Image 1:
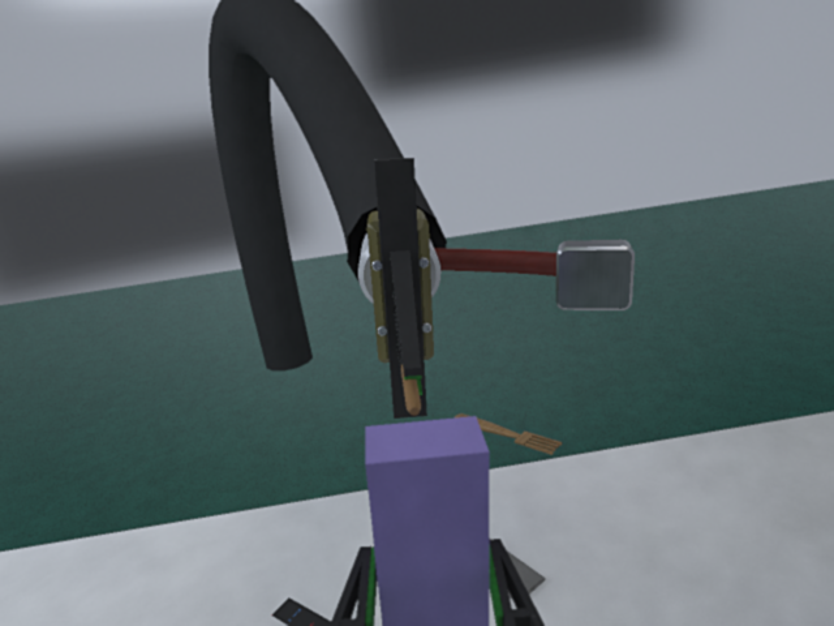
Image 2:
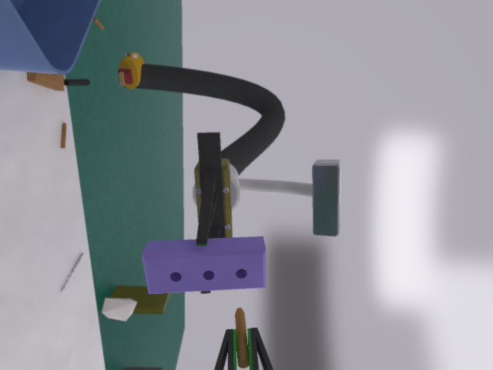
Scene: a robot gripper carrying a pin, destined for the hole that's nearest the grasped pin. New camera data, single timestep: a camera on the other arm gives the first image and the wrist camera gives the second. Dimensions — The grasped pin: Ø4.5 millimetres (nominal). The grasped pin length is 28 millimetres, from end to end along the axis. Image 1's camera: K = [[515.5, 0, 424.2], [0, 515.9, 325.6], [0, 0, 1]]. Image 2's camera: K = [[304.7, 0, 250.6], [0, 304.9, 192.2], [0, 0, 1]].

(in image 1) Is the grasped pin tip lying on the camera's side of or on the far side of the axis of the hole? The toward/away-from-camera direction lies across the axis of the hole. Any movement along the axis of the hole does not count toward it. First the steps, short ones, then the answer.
Image 1: tip at (414, 411), hole at (418, 466)
Image 2: tip at (239, 310), hole at (241, 273)
Let g be the gap along the axis, d the offset away from image 1's camera, and s the offset to the right in image 1
s ≈ 1.2 mm
In image 1 it looks 16.0 mm out along the axis: 0.6 g - 0.8 d + 0.01 s = 16.0
In image 2 it looks -1.7 mm across the axis (right is positive): -1.0 d + 0.09 s = -1.7
Solving: g = 29.1 mm, d = 1.8 mm
=> far side
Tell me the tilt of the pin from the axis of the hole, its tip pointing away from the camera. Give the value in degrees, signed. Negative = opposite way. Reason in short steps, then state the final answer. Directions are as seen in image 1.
Tip at (414, 411)
10 mm back along its center line: (411, 394)
If it were straight, that would be at (411, 395)
The difference has a component of 1.0 px towards the camera
At about 2.78 px/mm, that's 1.0 / 2.78 = 0.4 mm
Its tail end leans asin(0.4 / 10) = 2° that way, so its tip points away from the camera
=> 2
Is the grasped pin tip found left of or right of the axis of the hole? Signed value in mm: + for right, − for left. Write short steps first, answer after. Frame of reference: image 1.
Tip at (414, 411), hole at (418, 466)
Gap along the axis ≈ 29.2 mm
Pushed straight in, it lands at (424, 471)
Its miss has a component of 5.1 px right
Scale that way ≈ 4.06 px/mm
Offset = 5.1 / 4.06 = 1.3 mm
=> 1.3
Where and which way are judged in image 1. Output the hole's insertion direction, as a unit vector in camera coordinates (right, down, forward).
[0.10, 0.36, -0.93]
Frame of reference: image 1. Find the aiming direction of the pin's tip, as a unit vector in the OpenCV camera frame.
[0.10, 0.39, -0.92]
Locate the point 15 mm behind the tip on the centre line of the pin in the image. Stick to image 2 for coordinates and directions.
(241, 335)
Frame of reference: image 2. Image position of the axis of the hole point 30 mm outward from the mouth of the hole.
(243, 313)
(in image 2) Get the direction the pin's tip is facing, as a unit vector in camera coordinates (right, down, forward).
[-0.09, -0.37, 0.93]
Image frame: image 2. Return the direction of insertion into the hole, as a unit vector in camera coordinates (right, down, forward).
[-0.06, -0.37, 0.93]
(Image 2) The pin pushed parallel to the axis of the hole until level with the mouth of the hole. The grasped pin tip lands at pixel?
(238, 271)
